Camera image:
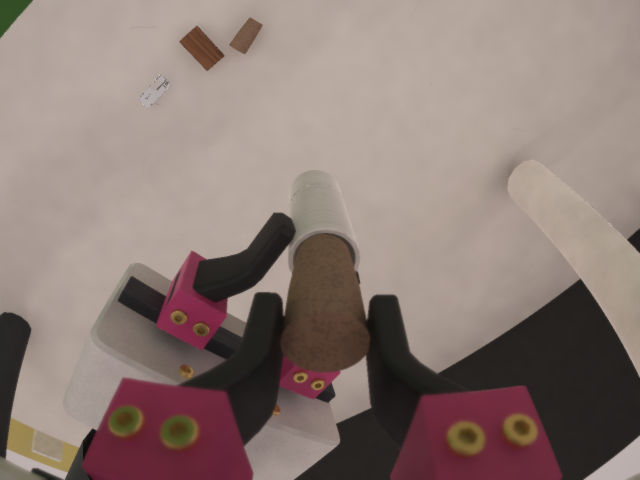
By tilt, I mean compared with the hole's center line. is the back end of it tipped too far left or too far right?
left
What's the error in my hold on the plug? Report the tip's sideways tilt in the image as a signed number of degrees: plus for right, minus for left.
4°
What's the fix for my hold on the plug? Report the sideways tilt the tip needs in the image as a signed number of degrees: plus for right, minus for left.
-4°
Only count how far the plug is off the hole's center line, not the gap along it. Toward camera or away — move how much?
2.0 mm away from the camera.
